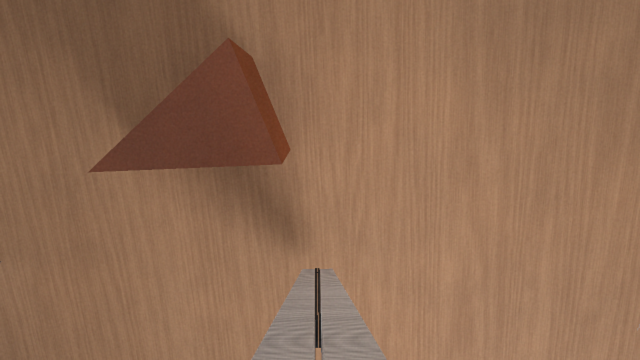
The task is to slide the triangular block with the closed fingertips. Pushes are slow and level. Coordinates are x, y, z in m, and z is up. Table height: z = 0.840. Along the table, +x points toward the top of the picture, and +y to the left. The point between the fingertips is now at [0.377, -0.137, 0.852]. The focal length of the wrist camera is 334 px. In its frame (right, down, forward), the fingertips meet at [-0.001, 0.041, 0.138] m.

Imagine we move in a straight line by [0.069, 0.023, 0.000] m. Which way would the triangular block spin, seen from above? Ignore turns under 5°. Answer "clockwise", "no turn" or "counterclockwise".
counterclockwise
